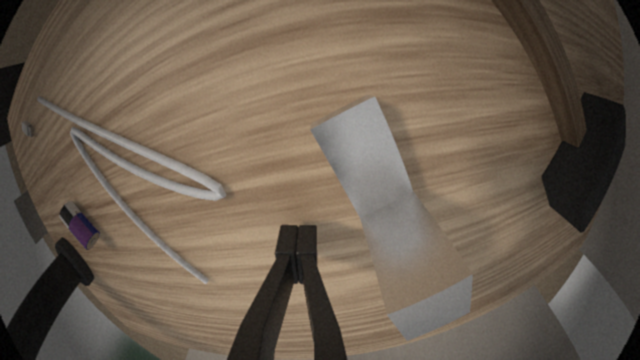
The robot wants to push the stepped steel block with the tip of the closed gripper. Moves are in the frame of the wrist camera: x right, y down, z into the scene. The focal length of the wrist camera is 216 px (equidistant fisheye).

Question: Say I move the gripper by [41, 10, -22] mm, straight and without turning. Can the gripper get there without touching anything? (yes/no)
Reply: no

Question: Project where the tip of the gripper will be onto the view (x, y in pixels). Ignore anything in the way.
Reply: [376, 269]
